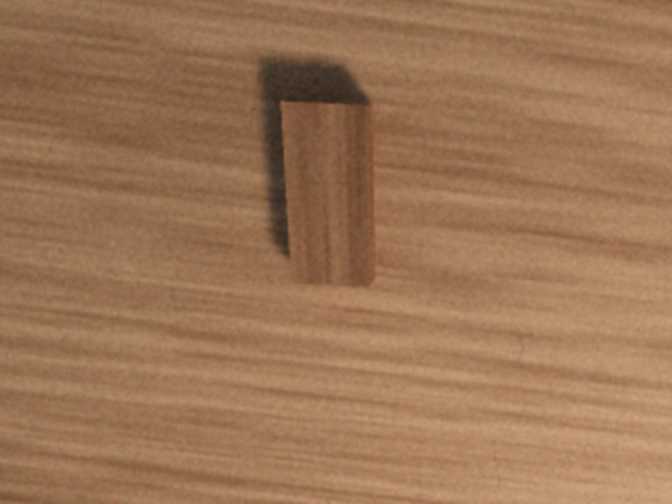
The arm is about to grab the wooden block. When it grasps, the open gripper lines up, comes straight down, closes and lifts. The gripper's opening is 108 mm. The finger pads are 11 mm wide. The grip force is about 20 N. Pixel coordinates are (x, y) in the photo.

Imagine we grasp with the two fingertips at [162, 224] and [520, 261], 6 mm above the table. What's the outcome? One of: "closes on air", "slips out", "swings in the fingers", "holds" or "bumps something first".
holds
